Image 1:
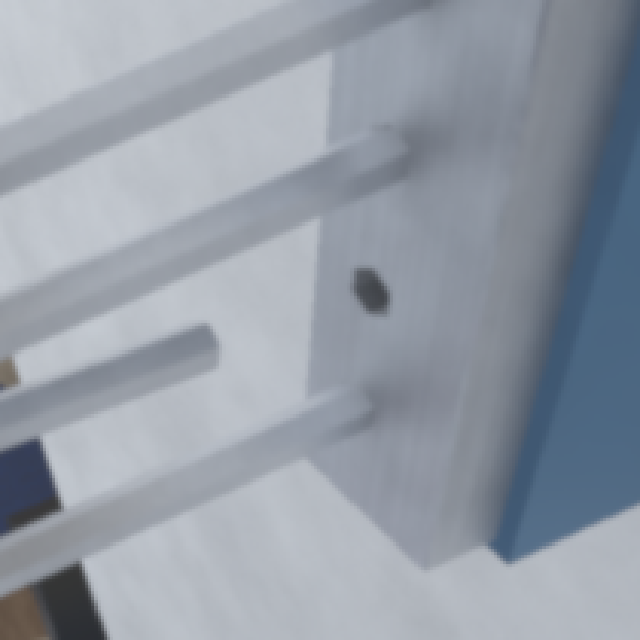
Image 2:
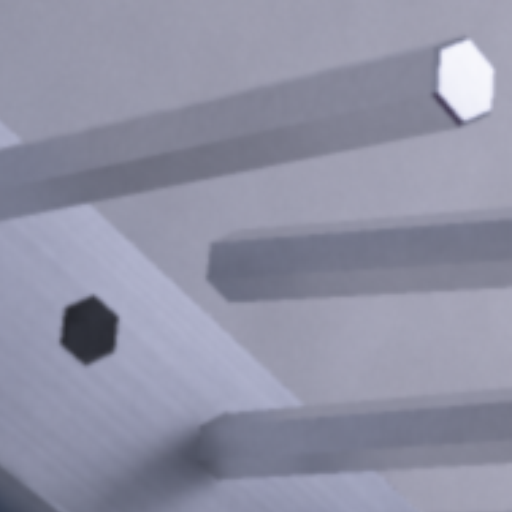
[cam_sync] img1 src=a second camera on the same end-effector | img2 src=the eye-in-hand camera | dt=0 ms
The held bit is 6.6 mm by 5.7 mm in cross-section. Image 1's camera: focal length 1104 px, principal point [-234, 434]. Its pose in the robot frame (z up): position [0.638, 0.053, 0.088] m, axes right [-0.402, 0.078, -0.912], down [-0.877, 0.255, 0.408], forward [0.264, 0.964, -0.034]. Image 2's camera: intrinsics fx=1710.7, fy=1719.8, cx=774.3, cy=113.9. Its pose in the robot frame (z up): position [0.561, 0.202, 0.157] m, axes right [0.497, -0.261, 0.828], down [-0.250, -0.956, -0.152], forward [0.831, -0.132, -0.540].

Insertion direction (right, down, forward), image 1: [0.91, -0.41, 0.03]
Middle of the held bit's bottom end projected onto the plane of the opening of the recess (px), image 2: [104, 286]

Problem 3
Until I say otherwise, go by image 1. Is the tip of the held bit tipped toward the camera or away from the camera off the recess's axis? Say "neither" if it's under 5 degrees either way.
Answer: neither
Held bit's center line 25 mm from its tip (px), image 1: [16, 415]
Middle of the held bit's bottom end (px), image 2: [229, 266]
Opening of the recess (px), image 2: [89, 330]
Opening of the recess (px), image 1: [370, 291]
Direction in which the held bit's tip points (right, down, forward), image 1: [0.93, -0.34, 0.09]
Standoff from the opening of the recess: 18.2 mm
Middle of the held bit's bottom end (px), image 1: [208, 343]
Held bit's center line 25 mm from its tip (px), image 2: [445, 251]

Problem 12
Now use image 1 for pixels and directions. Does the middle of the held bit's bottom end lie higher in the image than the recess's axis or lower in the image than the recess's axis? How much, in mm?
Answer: Higher, 2.4 mm

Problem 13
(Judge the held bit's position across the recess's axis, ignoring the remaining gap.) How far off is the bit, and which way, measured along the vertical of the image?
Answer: 2.4 mm toward the top

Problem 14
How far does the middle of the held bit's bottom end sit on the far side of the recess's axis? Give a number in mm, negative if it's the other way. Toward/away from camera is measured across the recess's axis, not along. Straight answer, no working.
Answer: 3.8

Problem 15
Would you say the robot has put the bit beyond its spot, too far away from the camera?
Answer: Yes
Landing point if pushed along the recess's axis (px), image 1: [344, 281]
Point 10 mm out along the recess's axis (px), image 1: [293, 326]

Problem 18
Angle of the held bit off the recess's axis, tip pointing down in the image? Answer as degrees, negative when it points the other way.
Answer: 3.6

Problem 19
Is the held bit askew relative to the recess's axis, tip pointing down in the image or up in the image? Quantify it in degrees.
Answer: Down, 3.6 degrees
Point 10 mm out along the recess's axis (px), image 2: [157, 320]

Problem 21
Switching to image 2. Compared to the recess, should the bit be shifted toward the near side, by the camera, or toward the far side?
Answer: Toward the near side, 2.2 mm.

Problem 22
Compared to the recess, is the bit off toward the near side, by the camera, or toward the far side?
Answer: Toward the far side, 2.2 mm.
